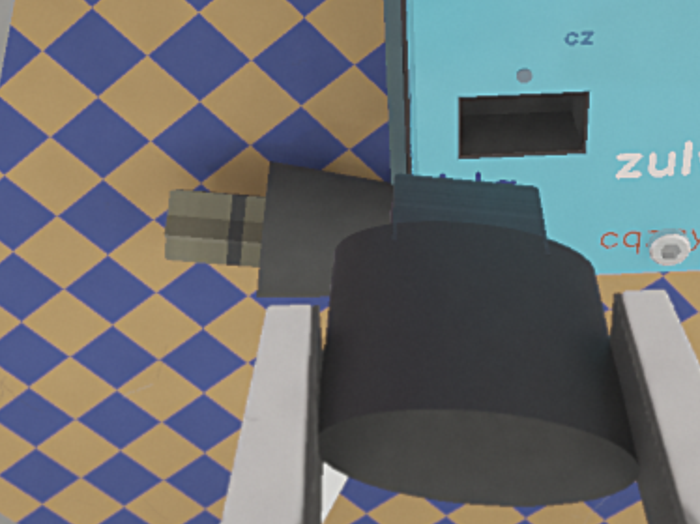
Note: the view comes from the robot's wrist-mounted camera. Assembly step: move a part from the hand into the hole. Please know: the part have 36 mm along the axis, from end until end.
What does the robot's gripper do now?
Swing the part's tail end 2 degrees right and 5 degrees away from the camera, pivoting on its tip. Twist it 7 degrees counterclockwise, as seen from its tail end. Shift the part 8.8 mm right and 6.5 mm away from the camera. Then slide it straight in.

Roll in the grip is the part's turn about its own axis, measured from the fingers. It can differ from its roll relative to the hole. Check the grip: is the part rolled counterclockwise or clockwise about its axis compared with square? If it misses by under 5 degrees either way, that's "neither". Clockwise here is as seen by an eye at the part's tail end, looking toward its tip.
Clockwise

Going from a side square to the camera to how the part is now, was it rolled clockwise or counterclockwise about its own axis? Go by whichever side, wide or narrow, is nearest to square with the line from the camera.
Clockwise

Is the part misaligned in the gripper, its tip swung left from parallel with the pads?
No

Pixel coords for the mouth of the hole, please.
[522, 125]

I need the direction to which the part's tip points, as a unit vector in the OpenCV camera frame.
[0.04, -0.43, 0.90]

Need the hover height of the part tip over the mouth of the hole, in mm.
23.4 mm

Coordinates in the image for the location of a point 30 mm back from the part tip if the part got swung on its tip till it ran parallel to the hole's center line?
[489, 424]

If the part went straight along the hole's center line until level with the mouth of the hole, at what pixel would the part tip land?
[446, 95]
